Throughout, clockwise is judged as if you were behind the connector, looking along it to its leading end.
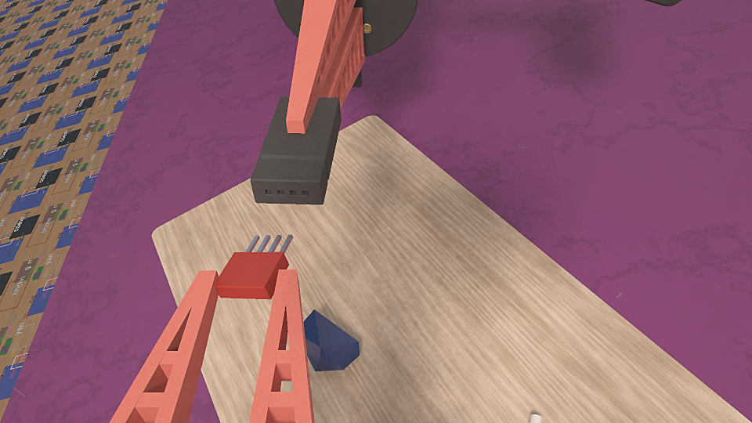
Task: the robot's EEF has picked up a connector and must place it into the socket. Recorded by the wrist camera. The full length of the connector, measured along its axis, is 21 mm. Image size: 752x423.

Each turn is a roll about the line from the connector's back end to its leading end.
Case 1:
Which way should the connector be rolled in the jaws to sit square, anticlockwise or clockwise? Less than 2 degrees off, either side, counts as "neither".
clockwise
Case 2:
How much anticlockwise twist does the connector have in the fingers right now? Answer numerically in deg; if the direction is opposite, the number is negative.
13
